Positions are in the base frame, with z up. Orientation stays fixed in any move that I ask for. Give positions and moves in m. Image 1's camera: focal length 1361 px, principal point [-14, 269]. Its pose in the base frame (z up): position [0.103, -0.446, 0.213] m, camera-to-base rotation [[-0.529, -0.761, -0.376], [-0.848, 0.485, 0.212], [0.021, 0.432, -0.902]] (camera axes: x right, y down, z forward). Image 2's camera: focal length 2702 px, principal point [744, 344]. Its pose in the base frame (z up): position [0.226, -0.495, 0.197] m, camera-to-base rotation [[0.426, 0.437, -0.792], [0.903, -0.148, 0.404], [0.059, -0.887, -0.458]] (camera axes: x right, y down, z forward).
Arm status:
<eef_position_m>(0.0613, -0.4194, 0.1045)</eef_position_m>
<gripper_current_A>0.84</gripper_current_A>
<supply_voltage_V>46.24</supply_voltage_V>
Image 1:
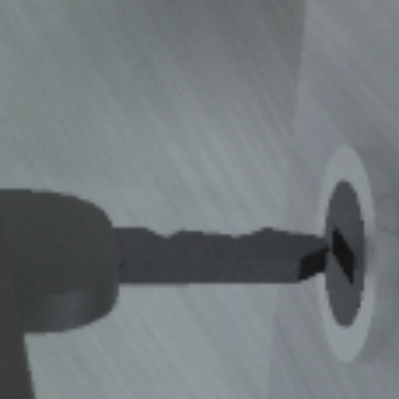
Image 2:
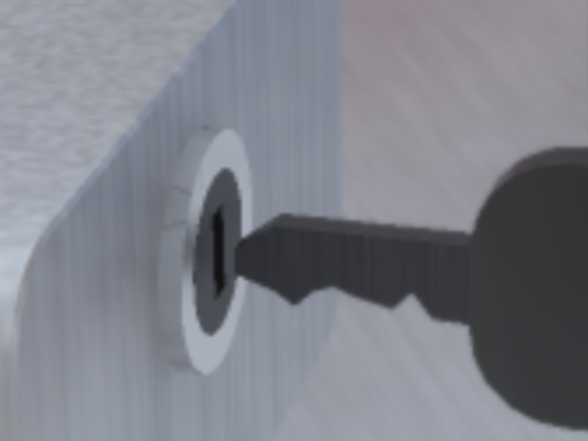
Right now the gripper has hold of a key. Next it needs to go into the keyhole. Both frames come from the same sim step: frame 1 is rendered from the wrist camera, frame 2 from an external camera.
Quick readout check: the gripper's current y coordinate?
-0.4194
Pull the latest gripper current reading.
0.84 A
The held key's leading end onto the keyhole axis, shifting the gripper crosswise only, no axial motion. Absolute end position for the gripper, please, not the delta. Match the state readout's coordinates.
(0.0613, -0.4194, 0.1047)
